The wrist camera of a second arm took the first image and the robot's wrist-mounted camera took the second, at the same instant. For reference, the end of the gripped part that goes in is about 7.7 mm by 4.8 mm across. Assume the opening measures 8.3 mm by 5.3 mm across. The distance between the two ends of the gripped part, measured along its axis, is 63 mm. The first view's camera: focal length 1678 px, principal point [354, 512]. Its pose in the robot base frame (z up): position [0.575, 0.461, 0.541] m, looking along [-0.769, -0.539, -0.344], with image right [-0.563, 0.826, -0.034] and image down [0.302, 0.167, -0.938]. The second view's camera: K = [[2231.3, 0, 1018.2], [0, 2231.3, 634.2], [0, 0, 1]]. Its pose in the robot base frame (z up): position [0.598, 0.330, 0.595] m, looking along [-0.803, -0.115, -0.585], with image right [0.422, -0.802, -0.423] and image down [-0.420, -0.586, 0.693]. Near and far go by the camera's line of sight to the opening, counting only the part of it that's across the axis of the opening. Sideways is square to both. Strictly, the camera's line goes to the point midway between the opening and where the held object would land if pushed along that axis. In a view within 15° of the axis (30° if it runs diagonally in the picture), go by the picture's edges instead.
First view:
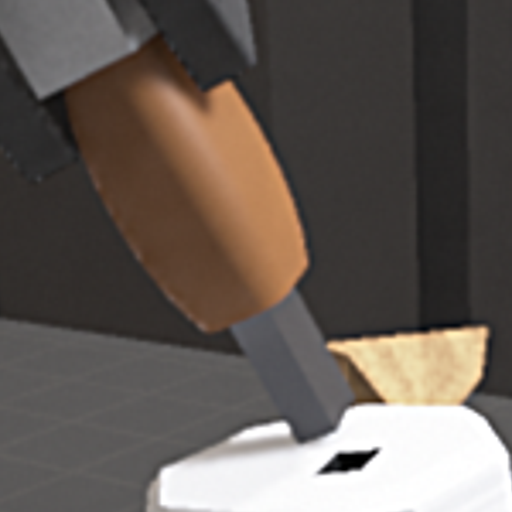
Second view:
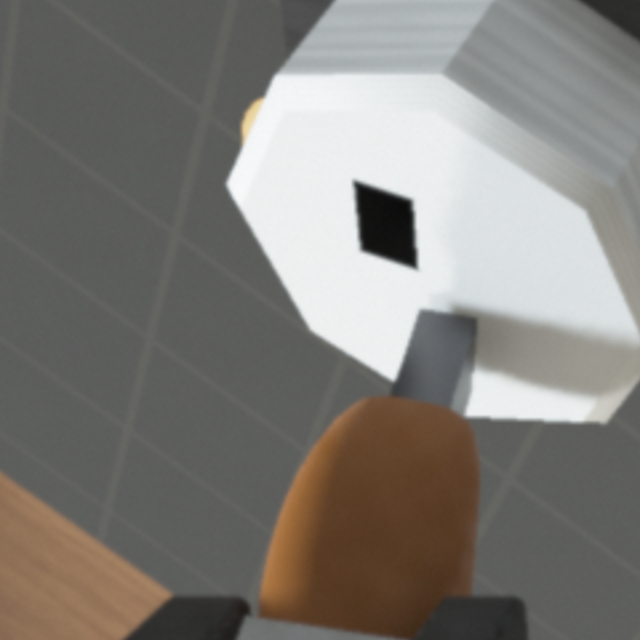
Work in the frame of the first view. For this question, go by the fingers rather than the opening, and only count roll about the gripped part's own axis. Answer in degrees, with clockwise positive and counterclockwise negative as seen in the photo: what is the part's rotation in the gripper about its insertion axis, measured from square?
+13°
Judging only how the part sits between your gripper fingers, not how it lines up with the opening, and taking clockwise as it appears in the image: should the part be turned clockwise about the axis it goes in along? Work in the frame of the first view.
No
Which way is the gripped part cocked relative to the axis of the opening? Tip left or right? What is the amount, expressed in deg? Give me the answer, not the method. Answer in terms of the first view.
Right, 17°
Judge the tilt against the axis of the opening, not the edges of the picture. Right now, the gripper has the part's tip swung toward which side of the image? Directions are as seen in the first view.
Right
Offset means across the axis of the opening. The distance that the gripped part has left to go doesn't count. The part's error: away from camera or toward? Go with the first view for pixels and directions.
Away from the camera.
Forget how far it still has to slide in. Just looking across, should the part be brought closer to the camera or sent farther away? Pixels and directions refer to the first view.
closer
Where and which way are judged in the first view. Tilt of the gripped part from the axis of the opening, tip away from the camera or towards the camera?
Away
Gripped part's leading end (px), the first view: [327, 422]
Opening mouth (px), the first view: [349, 461]
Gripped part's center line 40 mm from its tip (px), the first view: [136, 83]
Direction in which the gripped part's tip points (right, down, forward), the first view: [0.46, 0.81, 0.37]
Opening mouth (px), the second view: [386, 225]
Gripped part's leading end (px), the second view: [447, 347]
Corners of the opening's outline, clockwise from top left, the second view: [351, 177], [414, 198], [419, 272], [358, 251]
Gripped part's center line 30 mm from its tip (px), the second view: [372, 584]
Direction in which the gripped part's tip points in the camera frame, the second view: [0.00, -0.68, 0.73]
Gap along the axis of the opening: 0.001 m
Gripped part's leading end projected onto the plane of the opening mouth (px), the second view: [454, 336]
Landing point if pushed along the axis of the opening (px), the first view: [330, 435]
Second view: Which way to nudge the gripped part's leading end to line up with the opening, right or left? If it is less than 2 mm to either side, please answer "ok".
Left
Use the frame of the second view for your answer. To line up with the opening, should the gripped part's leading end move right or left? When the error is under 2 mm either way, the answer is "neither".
Left
